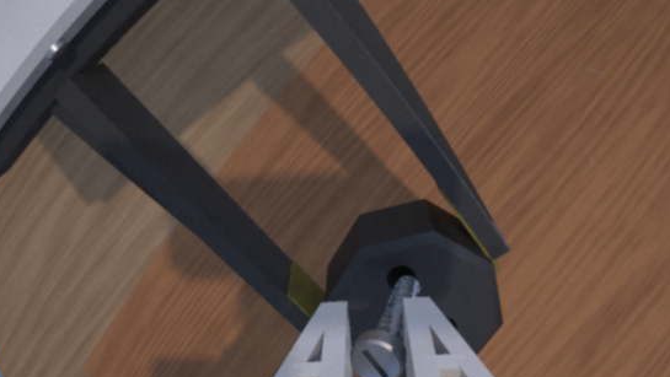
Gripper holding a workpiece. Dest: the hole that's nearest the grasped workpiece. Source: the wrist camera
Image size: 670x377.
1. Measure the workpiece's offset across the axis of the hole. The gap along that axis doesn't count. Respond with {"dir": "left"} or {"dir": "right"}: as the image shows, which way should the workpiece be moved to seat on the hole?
{"dir": "left"}

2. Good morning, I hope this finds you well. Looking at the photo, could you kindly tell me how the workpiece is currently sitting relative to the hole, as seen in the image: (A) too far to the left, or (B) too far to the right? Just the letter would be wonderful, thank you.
B

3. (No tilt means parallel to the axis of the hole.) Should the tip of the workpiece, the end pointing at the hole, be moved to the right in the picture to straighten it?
No

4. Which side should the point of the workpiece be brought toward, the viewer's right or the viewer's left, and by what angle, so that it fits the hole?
The viewer's left, 16°

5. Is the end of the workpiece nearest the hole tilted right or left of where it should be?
right
